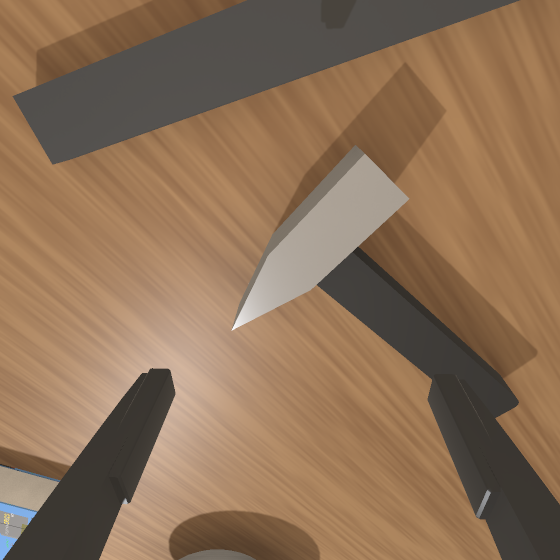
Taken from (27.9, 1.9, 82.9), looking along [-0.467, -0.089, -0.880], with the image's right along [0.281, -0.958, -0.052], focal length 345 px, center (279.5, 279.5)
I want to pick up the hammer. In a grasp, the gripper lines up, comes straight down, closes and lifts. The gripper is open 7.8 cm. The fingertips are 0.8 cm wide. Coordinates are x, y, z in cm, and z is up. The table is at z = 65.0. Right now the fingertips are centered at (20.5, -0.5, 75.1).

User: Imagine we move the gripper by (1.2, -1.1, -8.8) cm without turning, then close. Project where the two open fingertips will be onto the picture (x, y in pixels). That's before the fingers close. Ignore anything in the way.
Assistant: (251, 246) and (403, 246)

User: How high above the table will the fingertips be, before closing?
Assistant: 1.3 cm

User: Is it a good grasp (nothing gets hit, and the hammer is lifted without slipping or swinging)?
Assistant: Yes.

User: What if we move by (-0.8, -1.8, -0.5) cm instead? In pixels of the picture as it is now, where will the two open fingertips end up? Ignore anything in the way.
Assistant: (227, 400) and (465, 406)

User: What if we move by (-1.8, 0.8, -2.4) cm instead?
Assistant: (166, 363) and (367, 366)

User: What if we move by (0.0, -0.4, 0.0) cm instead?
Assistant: (185, 384) and (440, 389)

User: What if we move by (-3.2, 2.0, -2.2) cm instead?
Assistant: (130, 385) and (324, 389)
